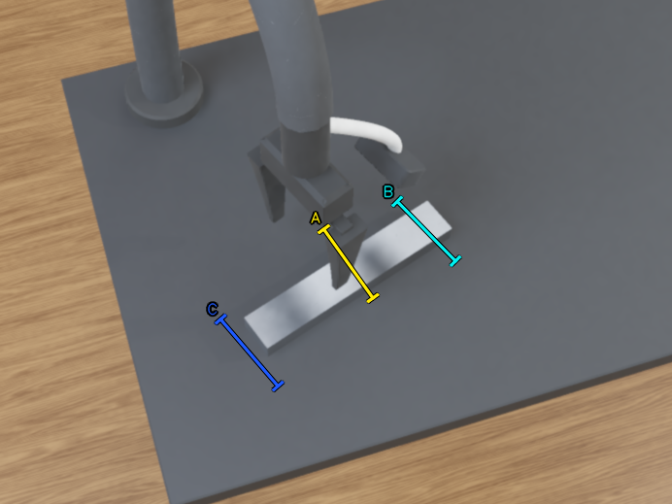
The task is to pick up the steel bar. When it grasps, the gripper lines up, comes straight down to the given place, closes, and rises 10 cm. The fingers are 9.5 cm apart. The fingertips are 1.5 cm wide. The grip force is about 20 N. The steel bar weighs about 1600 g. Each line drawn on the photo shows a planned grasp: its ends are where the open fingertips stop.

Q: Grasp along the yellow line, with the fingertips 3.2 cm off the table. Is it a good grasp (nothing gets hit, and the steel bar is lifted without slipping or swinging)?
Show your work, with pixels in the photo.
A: Open fingertips: [323, 229] and [372, 298]
Way in: clear.
Between the pads: nothing. They close 1.1 cm short of it.
Answer: No.
